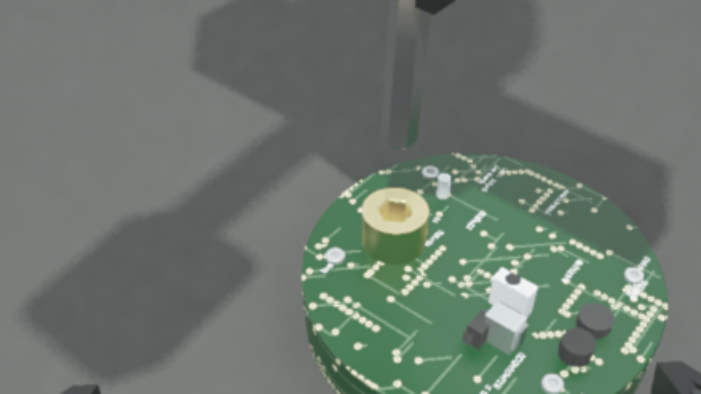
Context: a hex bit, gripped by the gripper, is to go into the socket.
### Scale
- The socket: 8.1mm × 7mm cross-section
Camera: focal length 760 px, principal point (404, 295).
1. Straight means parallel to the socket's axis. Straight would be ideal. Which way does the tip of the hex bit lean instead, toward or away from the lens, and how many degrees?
Toward the lens, 3°

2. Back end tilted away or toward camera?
away

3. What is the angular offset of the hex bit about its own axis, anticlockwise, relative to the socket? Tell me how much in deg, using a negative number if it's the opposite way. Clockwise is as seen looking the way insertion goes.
0
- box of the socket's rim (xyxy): [379, 199, 411, 221]
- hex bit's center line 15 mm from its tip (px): (404, 76)

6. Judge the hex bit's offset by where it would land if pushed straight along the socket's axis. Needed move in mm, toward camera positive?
-1.9 mm

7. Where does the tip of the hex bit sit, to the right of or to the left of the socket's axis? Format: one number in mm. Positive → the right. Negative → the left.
0.1

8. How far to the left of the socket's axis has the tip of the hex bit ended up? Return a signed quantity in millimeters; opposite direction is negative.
-0.1

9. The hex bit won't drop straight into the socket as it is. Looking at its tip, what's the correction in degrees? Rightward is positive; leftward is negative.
+2°

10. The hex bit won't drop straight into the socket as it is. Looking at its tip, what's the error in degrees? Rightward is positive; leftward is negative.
-2°
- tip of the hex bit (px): (398, 140)
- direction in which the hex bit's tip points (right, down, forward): [-0.08, 0.69, 0.72]
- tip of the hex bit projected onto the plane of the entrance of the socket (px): (395, 215)
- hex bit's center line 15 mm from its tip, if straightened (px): (401, 78)
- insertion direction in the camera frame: [-0.04, 0.65, 0.76]
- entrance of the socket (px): (395, 210)
